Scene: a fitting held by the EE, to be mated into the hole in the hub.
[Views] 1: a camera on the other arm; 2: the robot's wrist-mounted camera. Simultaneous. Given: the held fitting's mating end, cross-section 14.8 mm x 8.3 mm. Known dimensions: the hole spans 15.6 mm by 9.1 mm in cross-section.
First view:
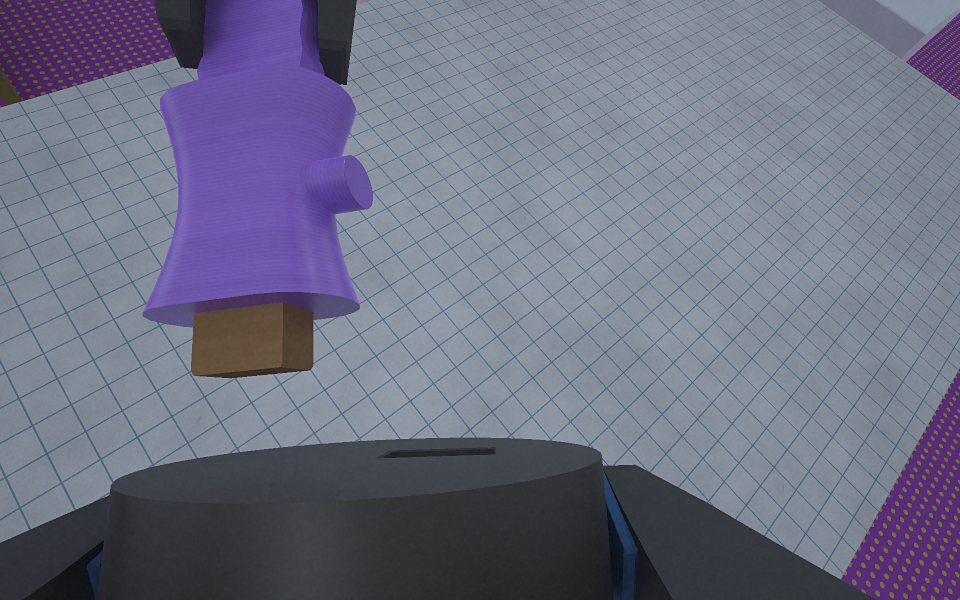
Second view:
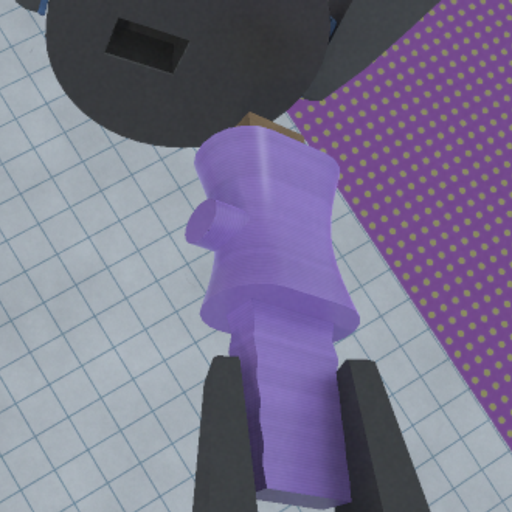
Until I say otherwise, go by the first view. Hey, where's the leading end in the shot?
(254, 373)
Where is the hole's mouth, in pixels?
(439, 452)
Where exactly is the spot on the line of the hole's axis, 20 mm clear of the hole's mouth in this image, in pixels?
(437, 313)
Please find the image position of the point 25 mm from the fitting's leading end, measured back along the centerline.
(258, 219)
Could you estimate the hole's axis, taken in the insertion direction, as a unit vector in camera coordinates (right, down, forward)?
[0.03, 0.98, -0.21]
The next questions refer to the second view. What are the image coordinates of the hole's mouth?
(146, 47)
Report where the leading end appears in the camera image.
(264, 134)
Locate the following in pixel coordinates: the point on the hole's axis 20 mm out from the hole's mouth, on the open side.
(143, 119)
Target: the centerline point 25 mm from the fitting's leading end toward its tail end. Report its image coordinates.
(273, 232)
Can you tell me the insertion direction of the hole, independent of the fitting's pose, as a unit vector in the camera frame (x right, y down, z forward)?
[0.05, -0.90, 0.43]
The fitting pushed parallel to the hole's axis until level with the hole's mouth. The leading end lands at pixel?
(262, 93)
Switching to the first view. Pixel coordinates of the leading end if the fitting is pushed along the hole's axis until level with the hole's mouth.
(248, 457)
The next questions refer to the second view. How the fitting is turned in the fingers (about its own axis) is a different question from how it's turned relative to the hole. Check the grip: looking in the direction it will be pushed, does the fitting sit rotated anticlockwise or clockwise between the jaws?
It sits rotated clockwise between the jaws.
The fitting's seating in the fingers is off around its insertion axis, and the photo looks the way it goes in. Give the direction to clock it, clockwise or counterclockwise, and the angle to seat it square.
counterclockwise, 26°
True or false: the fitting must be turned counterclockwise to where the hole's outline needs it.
True
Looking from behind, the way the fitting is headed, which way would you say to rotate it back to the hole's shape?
Counterclockwise.
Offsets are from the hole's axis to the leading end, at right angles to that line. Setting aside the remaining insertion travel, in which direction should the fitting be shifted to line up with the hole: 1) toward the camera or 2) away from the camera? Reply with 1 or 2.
1
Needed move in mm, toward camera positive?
13.8 mm
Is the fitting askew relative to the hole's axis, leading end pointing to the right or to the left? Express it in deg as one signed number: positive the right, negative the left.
-2
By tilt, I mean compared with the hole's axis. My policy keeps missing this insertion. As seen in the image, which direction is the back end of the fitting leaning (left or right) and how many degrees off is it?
Right, 2 degrees
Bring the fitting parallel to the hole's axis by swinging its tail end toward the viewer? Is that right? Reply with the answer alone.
Yes
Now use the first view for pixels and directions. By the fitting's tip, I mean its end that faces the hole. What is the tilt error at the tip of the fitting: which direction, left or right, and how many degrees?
Right, 2°
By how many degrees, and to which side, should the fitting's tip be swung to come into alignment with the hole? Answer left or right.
2 degrees, left
